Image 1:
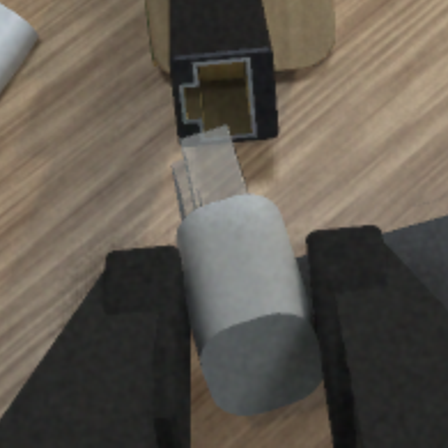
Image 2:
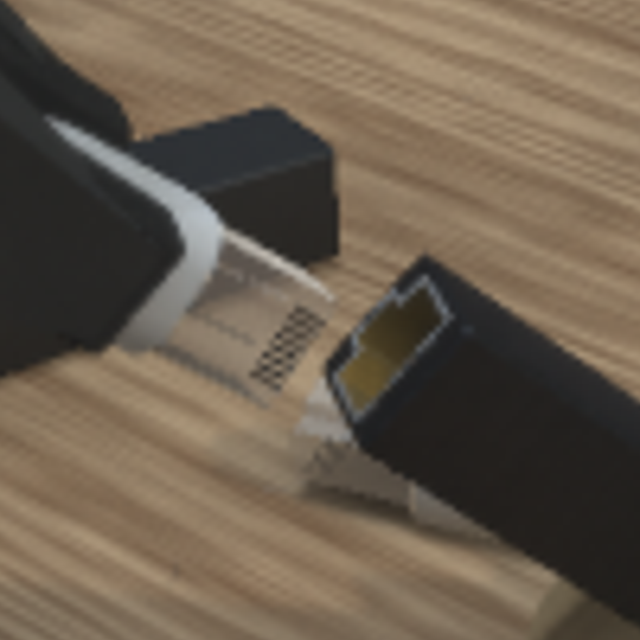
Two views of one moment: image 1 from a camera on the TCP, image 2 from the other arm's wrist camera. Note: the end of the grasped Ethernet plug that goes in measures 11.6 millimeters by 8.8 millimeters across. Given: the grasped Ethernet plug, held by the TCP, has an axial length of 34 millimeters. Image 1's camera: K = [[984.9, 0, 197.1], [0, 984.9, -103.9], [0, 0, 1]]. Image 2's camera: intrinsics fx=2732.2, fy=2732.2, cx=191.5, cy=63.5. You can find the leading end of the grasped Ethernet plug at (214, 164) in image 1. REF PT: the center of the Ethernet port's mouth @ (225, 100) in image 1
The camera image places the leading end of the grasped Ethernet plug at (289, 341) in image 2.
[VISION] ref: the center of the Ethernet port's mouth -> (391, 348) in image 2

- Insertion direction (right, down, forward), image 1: [-0.03, -0.36, 0.93]
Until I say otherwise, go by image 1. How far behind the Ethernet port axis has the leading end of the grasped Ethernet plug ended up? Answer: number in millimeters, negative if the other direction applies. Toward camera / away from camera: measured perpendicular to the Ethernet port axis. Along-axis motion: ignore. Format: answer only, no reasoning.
5
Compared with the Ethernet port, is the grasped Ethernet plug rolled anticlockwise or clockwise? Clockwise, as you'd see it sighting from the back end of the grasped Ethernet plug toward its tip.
Anticlockwise
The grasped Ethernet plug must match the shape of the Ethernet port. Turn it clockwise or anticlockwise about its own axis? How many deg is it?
Clockwise, 10 degrees
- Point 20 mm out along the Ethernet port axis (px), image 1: (234, 190)
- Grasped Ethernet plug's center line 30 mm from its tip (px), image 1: (256, 338)
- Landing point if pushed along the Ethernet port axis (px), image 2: (345, 378)
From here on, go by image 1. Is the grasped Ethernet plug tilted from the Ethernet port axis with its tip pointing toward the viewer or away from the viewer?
Toward
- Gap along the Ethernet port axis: 7 mm
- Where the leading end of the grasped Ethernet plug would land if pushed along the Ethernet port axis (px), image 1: (211, 134)
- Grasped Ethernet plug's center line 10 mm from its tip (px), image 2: (207, 297)
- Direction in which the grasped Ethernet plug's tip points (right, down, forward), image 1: [-0.14, -0.39, 0.91]
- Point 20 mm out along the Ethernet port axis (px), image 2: (227, 239)
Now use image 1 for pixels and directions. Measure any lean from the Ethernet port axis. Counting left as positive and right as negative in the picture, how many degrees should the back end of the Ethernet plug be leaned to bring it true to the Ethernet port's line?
6°
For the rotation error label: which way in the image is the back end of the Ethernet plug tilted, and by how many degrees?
Right, 6°
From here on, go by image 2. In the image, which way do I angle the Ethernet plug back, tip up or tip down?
Tip down
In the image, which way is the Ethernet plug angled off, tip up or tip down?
Tip up
